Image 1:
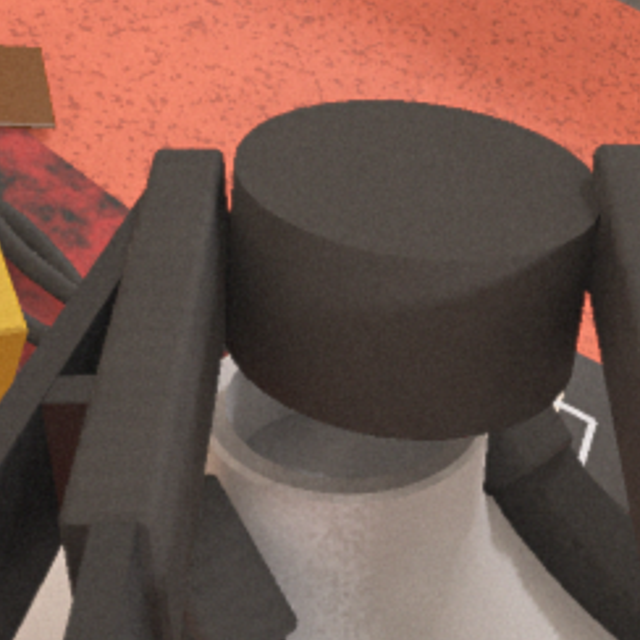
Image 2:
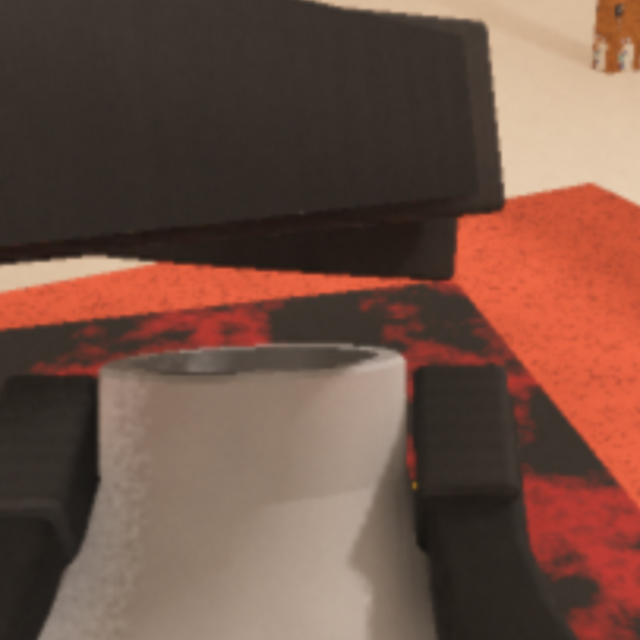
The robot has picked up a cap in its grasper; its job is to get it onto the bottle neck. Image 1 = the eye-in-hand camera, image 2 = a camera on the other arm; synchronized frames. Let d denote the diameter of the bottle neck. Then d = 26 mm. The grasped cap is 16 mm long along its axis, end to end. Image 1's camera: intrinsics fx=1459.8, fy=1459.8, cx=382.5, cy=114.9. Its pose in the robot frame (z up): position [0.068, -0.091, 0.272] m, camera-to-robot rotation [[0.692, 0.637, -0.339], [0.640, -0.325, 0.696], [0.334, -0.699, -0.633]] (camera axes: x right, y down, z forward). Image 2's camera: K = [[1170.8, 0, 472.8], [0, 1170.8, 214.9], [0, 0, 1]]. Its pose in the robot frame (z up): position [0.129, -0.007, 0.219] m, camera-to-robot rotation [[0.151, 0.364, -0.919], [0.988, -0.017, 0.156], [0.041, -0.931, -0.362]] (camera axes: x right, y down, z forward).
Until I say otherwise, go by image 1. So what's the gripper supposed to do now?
Tilt the cap's rear end 3° to the left and 4° toward the viewer, pivoting on its leading end. Shift the cap 4.5 mm to the left and 1.4 mm away from the viewer. Then push it straight on.
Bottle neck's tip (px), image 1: (344, 399)
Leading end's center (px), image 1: (398, 337)
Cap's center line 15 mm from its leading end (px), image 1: (417, 181)
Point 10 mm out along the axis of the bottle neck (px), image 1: (347, 306)
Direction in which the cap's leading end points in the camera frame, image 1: [-0.10, 0.92, 0.38]
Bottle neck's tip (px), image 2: (255, 358)
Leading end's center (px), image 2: (273, 267)
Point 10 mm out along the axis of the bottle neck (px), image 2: (253, 242)
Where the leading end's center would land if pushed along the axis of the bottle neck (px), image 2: (274, 362)
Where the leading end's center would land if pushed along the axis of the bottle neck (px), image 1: (394, 411)
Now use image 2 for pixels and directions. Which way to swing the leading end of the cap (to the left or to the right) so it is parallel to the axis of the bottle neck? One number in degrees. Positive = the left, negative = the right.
-6
